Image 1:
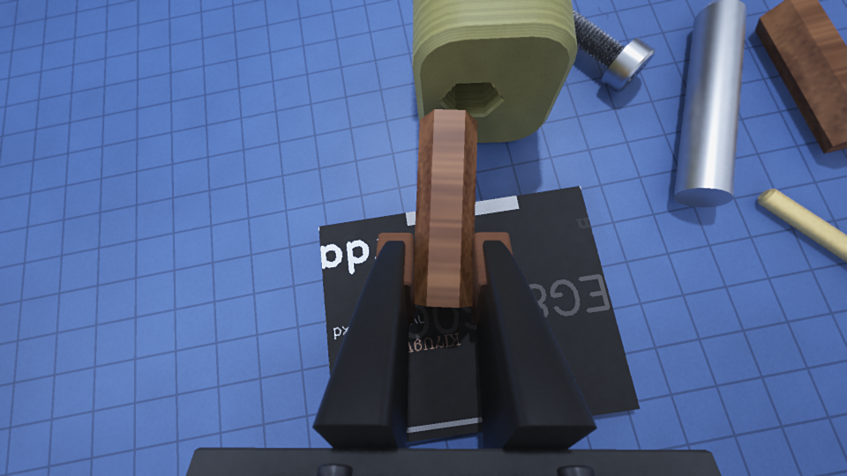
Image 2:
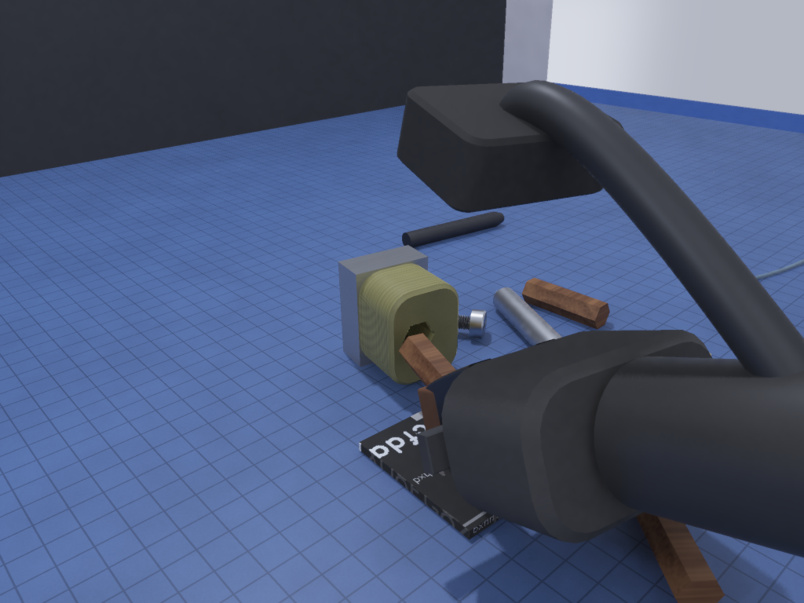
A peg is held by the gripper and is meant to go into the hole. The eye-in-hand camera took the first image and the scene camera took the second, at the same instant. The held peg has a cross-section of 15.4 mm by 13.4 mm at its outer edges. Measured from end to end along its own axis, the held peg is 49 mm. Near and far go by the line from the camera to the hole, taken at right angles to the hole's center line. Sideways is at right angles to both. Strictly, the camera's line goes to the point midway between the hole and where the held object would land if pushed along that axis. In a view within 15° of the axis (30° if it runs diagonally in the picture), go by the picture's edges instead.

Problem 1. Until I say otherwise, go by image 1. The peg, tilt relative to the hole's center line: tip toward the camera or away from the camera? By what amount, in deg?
toward, 8°
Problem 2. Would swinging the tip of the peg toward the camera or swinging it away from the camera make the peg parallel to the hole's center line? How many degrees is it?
away, 8°
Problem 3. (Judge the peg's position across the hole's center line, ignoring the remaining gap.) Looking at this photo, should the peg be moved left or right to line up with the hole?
It should be moved right.
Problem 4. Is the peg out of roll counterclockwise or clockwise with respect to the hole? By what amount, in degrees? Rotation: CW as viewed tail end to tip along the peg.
clockwise, 2°
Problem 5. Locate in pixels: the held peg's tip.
(448, 120)
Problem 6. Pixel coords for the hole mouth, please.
(471, 101)
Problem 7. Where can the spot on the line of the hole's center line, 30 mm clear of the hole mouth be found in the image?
(475, 206)
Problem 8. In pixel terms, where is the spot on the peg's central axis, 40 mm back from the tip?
(443, 271)
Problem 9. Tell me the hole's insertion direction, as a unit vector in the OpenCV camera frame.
[0.00, -0.97, 0.25]
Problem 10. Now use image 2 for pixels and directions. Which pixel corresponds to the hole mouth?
(418, 338)
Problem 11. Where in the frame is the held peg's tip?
(413, 347)
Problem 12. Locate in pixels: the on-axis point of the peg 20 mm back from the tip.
(436, 373)
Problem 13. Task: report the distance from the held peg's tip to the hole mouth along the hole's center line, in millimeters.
5.6 mm
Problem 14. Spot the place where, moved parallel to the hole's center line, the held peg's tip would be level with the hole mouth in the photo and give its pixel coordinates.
(407, 341)
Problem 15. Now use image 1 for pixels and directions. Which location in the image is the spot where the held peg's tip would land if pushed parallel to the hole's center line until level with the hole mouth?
(448, 102)
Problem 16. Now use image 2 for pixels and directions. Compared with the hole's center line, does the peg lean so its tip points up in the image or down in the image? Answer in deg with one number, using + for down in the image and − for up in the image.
-8
